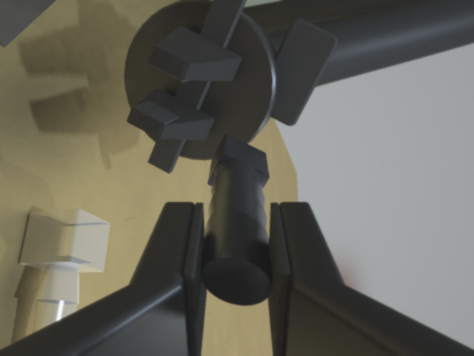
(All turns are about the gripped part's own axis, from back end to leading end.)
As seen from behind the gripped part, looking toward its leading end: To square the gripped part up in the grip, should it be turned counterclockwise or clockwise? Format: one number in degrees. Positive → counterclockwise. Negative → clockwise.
27
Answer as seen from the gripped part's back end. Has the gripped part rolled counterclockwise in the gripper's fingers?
no
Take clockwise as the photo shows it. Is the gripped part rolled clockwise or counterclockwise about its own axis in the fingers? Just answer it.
clockwise
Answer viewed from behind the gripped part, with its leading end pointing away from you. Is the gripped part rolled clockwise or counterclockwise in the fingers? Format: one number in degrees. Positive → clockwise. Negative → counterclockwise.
27
